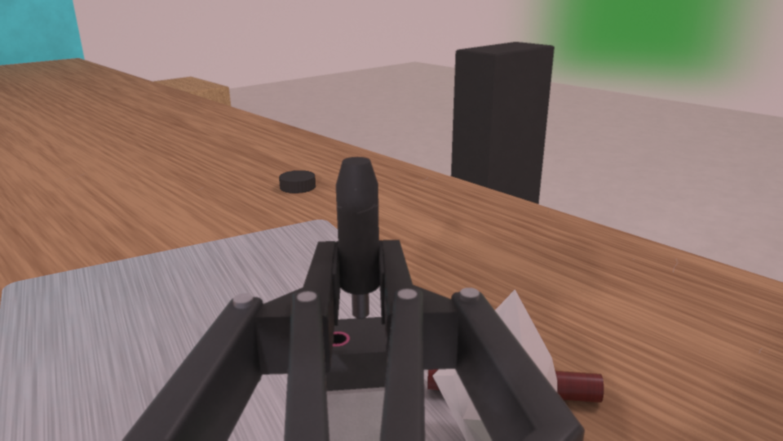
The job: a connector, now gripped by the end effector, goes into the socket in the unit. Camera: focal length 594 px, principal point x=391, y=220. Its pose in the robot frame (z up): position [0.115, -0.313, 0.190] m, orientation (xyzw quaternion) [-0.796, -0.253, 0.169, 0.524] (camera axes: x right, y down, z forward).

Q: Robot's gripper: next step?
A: Shift the connector 0.0078 m to the left and 0.0049 m further from the camera. Then slide it straight in.
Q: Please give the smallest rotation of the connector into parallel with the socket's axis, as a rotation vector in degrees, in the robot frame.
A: [0, 0, 0]
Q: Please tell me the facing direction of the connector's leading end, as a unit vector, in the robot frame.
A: [0.00, 0.00, -1.00]
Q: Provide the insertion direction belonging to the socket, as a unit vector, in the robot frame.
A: [0.00, 0.00, -1.00]
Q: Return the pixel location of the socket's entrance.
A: x=337, y=338
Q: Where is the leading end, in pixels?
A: x=360, y=315
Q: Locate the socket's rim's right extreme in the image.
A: x=346, y=338
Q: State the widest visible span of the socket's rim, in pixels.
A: 19 px
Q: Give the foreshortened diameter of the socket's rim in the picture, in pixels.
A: 11 px
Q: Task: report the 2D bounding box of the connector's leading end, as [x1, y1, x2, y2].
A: [354, 312, 367, 319]
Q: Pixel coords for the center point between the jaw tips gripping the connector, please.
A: x=359, y=264
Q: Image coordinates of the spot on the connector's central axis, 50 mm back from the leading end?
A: x=356, y=161
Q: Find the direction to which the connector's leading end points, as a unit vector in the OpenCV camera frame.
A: [0.00, 0.92, 0.39]
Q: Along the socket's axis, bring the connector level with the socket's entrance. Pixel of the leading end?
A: x=361, y=346
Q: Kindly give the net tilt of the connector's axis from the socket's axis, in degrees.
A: 0°
